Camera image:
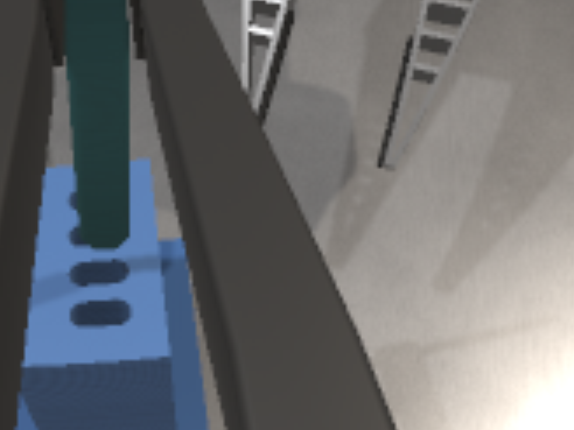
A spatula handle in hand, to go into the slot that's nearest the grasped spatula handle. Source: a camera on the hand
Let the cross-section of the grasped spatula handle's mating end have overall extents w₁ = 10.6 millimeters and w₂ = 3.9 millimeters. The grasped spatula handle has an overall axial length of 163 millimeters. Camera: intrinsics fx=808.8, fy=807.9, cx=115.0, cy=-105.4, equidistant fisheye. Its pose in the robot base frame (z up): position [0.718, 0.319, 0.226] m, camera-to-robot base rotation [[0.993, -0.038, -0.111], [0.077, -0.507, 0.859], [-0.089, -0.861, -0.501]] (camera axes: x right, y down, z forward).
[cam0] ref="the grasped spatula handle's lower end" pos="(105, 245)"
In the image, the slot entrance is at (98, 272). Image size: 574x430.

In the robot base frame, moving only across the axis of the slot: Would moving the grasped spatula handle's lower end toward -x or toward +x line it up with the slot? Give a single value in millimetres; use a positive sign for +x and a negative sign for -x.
-2

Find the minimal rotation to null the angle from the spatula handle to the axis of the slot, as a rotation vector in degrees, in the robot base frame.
[1, -4, 0]

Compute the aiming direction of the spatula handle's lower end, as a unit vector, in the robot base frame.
[-0.07, -0.01, -1.00]

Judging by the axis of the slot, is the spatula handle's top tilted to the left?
no

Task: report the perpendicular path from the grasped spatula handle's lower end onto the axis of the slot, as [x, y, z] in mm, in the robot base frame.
[-2.1, -1.5, 0.0]

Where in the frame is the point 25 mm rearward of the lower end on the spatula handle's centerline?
(102, 170)

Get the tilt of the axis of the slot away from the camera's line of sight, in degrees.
34

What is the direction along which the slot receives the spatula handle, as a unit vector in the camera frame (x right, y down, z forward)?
[0.09, 0.86, 0.50]

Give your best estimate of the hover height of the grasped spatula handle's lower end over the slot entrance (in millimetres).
9

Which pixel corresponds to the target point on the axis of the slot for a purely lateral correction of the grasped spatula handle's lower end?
(94, 250)

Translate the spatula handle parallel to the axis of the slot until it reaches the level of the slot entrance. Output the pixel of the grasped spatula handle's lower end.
(109, 267)

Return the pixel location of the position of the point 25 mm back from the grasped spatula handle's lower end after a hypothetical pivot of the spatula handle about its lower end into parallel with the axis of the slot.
(92, 171)
